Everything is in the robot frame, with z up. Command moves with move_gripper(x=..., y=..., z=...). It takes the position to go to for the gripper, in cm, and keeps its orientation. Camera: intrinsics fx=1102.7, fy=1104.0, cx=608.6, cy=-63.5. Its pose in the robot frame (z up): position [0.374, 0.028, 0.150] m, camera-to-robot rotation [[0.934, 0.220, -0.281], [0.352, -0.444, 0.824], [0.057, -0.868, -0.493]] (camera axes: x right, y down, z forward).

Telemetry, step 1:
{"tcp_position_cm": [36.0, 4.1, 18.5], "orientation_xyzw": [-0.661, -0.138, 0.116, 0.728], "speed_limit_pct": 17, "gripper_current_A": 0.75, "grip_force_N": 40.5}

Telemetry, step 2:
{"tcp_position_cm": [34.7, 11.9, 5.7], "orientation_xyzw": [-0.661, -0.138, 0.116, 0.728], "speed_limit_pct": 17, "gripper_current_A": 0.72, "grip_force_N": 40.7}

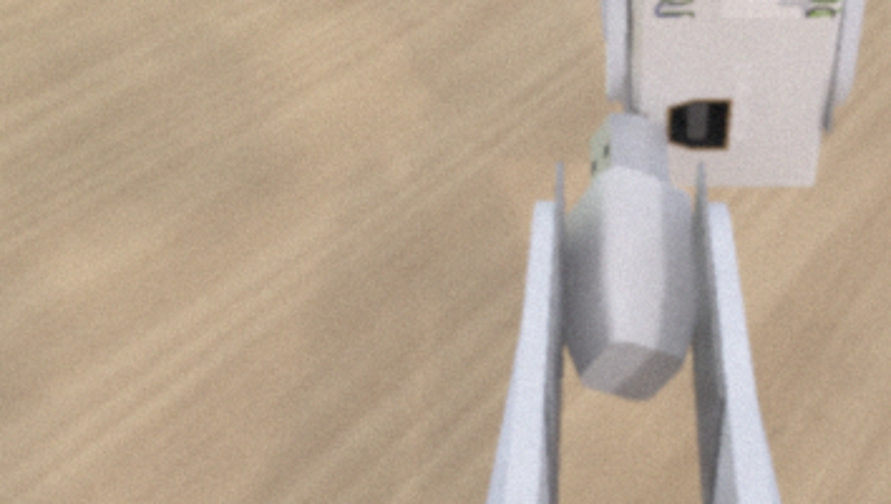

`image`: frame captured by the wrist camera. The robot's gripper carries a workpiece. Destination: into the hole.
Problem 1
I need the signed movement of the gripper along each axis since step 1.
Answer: [-1.3, 7.8, -12.8]
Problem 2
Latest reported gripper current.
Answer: 0.72 A
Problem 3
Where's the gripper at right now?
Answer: [34.7, 11.9, 5.7]
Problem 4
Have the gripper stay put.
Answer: move_gripper(x=34.7, y=11.9, z=5.7)
